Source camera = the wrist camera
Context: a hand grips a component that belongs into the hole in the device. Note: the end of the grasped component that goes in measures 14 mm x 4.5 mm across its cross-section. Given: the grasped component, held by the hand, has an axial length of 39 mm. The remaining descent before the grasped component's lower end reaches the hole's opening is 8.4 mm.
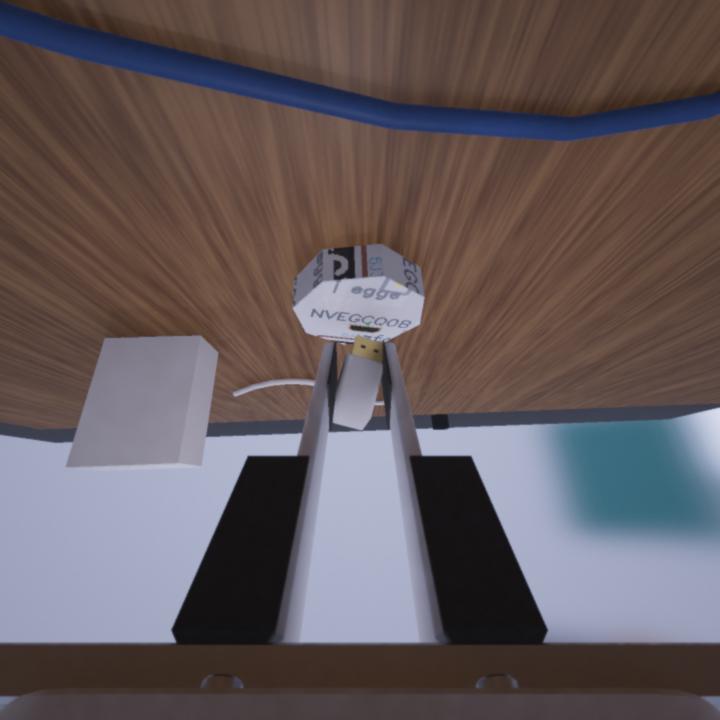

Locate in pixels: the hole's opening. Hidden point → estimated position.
[364, 329]

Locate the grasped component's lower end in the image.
[370, 340]

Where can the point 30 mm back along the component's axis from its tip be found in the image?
[352, 405]

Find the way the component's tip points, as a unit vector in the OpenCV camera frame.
[0.26, -0.95, 0.16]

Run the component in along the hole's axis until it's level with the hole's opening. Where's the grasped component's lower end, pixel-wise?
[369, 323]

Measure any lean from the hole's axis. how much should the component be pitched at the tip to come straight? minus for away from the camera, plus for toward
-12°

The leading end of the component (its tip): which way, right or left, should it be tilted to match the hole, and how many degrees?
Left, 18°

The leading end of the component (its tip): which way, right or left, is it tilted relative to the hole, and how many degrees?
Right, 18°

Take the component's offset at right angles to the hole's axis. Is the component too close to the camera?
Yes.

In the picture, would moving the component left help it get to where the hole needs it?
Yes

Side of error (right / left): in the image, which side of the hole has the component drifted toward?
Right
